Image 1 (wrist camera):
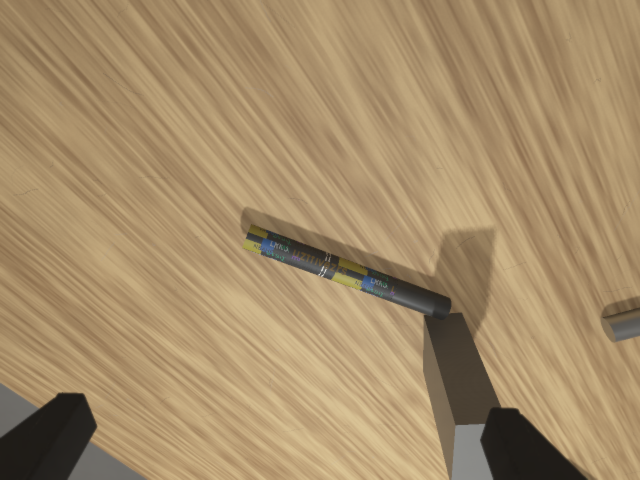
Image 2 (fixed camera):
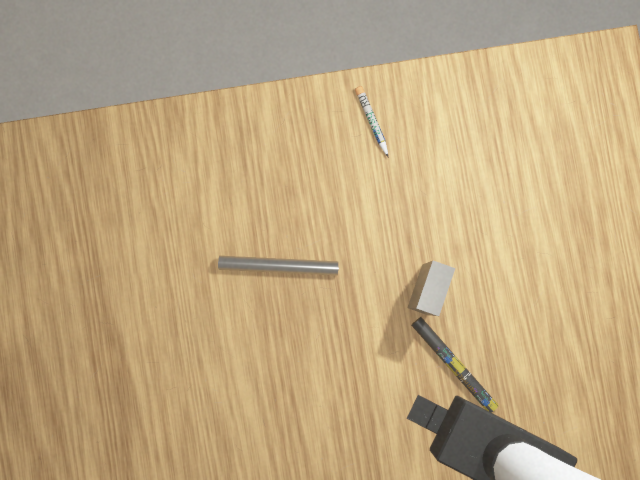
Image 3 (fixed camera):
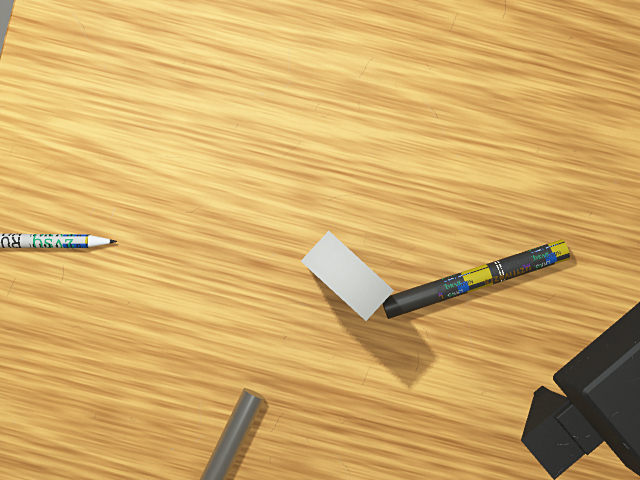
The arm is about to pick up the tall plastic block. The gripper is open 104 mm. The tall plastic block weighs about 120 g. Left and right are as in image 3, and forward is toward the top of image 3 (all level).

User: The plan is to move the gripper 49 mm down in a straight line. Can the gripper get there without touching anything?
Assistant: Yes
